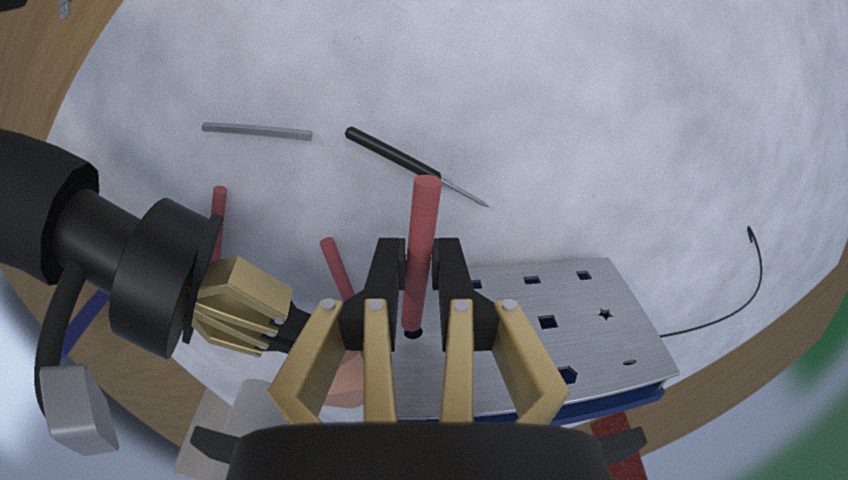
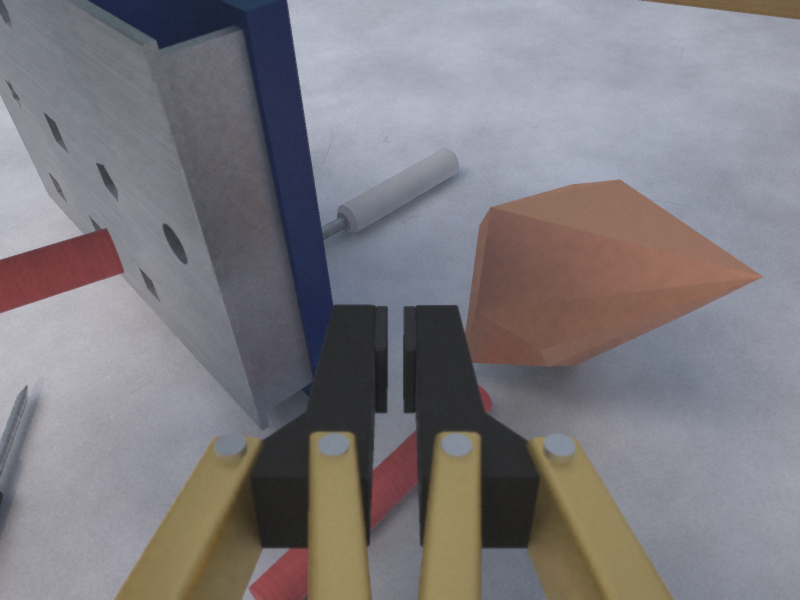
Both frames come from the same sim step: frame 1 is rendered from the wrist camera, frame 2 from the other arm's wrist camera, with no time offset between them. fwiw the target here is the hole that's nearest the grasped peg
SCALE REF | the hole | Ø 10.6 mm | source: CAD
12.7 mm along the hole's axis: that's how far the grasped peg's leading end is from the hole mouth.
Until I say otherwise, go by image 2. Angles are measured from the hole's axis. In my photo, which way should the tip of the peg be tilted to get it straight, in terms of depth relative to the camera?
Away from the camera
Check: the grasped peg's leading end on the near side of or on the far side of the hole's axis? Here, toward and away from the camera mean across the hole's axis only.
near side
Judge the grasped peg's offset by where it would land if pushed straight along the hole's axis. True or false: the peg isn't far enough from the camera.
True
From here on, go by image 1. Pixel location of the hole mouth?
(413, 331)
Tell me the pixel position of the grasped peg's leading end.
(410, 323)
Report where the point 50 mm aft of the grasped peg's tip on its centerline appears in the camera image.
(420, 244)
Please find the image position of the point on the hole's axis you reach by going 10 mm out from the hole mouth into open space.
(411, 319)
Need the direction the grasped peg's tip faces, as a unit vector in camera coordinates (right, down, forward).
[-0.10, 0.81, 0.57]
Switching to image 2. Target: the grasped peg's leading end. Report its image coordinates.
(115, 250)
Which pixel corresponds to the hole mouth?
(174, 244)
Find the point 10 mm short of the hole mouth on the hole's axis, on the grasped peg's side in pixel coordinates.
(134, 263)
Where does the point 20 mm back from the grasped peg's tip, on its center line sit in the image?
(15, 281)
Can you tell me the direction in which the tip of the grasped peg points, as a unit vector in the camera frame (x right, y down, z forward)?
[0.85, -0.35, 0.40]
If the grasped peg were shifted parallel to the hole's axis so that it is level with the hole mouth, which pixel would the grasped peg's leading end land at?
(168, 225)
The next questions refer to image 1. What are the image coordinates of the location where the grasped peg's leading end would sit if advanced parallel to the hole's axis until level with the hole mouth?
(413, 339)
